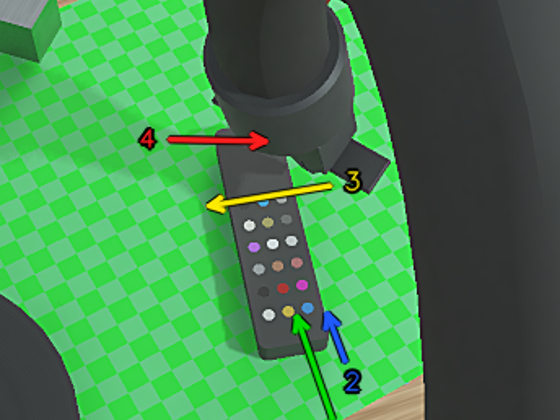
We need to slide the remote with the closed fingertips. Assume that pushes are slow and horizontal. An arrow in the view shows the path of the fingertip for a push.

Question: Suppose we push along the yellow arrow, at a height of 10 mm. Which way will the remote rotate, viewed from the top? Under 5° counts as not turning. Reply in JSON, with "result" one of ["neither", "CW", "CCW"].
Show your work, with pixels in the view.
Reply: The push goes from (329, 185) to (209, 205).
In the view, it goes mostly left.
The center of mass is at (269, 234).
The push's line passes above the center of mass.
Pushing left, above the center of mass, turns it counterclockwise.
Answer: {"result": "CCW"}
